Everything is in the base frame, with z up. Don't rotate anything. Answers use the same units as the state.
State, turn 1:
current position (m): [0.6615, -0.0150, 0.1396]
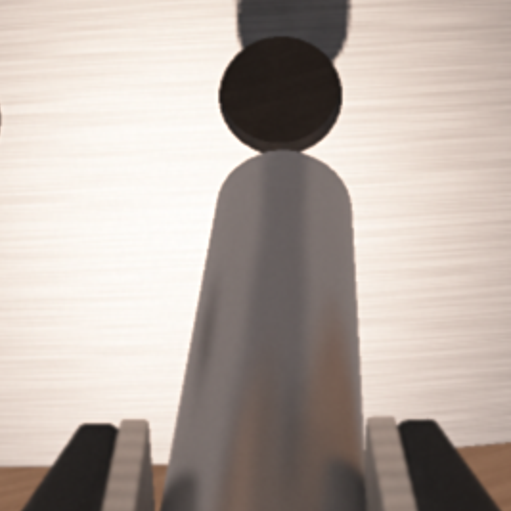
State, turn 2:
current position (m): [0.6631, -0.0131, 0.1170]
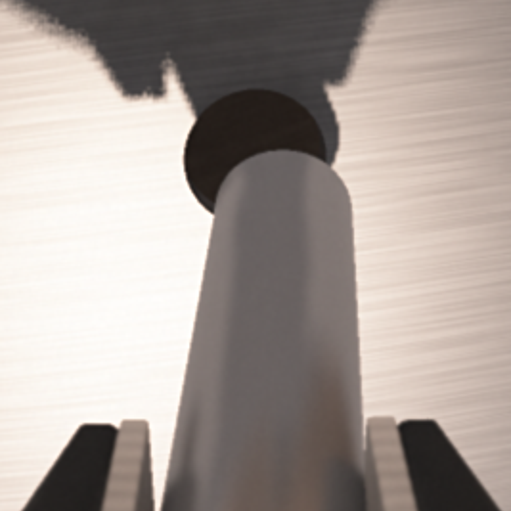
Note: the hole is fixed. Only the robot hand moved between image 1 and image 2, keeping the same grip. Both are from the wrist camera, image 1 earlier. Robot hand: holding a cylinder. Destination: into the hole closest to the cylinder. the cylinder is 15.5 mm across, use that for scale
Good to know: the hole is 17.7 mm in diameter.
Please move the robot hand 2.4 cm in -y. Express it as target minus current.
[0.0000, -0.0240, 0.0000]

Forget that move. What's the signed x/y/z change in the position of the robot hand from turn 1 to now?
[0.0016, 0.0019, -0.0226]
